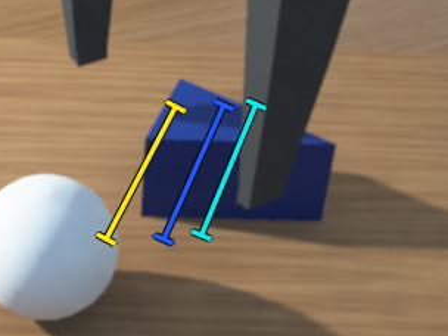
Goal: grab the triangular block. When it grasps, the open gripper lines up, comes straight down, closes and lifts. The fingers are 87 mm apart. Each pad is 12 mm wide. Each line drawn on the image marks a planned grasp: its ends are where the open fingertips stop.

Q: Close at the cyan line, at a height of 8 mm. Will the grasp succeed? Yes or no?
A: Yes
